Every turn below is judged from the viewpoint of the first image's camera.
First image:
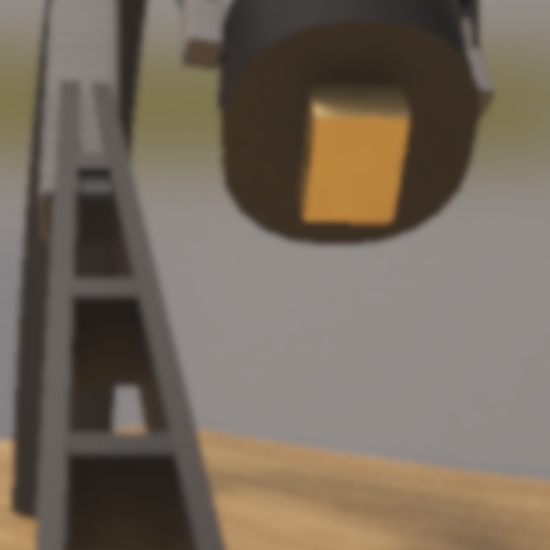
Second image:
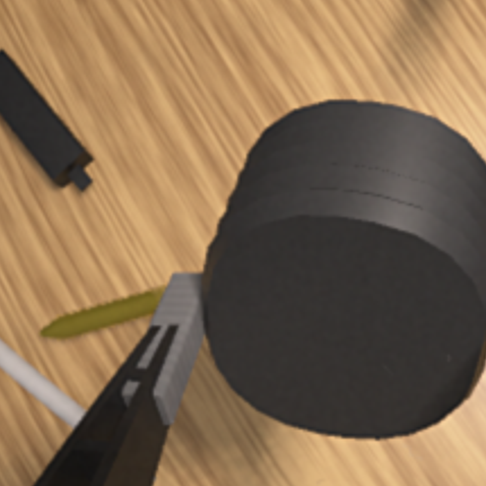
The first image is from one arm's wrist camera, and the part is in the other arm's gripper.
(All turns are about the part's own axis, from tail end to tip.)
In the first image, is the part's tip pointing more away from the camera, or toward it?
toward

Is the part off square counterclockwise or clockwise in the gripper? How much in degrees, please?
12° counterclockwise
